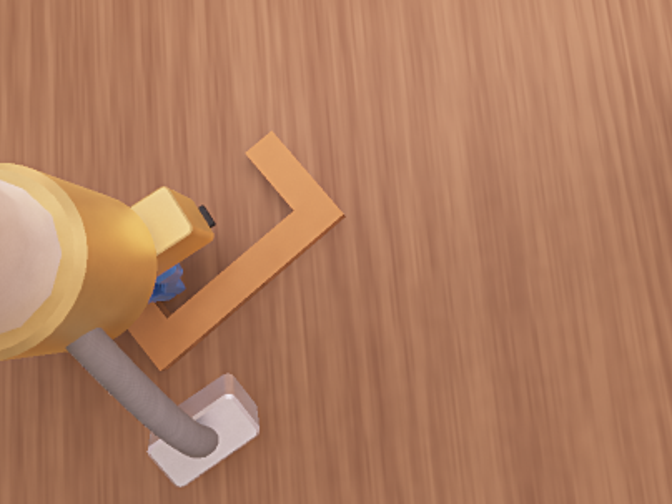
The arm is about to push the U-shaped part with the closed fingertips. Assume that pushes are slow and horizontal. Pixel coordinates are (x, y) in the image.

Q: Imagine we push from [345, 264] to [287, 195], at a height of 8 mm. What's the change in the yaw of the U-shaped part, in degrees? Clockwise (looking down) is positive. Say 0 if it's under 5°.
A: -24
